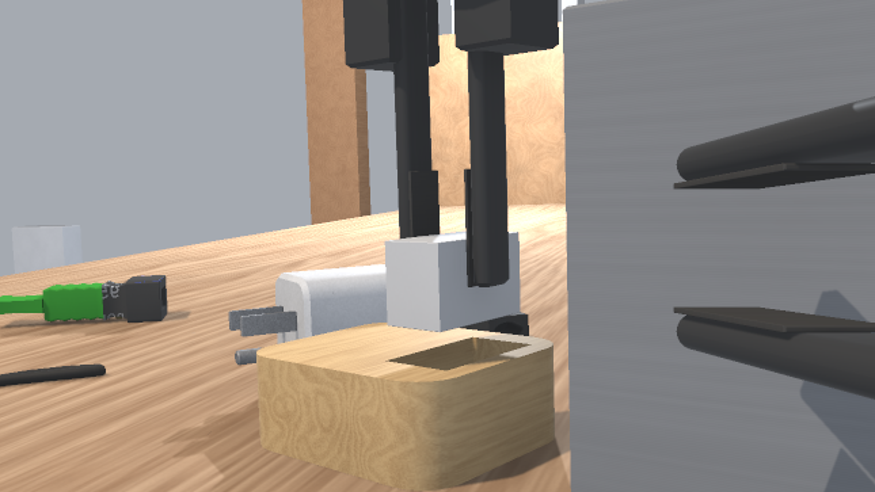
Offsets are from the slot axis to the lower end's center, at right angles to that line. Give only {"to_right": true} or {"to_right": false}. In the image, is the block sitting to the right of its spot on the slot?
{"to_right": false}
